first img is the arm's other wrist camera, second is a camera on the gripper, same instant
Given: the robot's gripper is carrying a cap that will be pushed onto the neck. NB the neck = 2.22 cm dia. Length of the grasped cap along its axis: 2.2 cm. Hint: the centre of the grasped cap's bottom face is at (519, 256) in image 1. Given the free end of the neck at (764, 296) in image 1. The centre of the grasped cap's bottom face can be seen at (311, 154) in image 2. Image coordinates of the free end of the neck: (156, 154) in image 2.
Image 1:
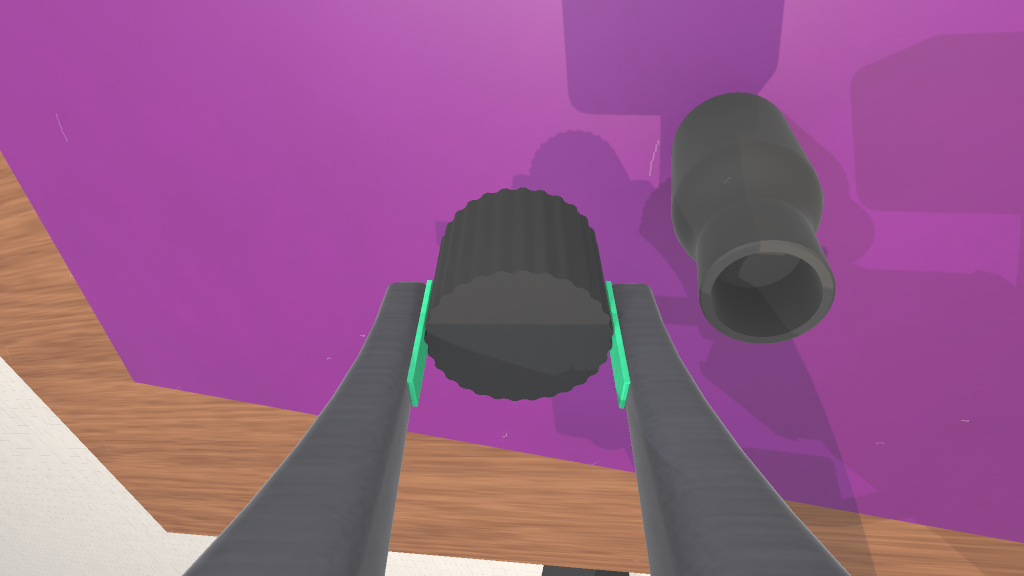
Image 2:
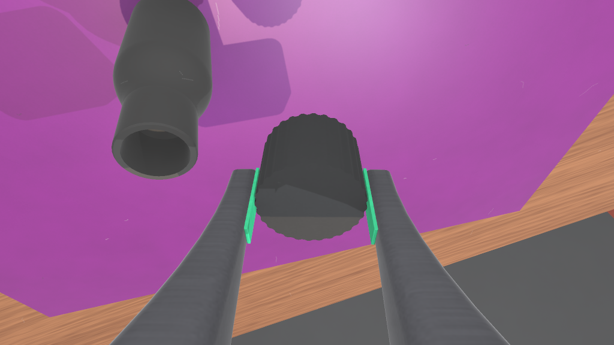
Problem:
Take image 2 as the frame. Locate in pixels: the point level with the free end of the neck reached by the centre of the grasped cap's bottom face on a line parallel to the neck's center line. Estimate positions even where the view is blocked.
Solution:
(307, 143)
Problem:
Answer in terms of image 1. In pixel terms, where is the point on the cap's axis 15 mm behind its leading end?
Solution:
(518, 313)
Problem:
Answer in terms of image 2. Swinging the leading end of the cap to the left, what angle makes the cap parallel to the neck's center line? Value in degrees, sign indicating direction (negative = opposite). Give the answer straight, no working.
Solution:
13.9
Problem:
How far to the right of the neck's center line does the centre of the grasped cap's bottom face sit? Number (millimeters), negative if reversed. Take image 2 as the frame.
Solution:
44.1
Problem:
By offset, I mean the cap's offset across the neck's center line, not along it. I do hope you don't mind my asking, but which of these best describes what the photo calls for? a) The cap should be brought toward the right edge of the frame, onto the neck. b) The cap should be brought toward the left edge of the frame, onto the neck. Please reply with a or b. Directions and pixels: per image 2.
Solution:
b
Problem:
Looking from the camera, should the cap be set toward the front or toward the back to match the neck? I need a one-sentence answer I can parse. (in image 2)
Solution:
It should be set toward the front.
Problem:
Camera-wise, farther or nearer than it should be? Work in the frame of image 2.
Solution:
Farther
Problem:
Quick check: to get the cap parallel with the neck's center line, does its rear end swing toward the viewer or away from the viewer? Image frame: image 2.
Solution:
away
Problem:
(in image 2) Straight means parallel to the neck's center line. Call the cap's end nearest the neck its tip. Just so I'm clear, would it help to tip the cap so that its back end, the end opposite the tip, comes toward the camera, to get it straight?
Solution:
No
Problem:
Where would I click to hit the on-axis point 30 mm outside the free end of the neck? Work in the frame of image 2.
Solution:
(144, 247)
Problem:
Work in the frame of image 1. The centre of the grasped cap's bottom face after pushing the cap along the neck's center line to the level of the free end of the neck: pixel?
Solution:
(525, 243)
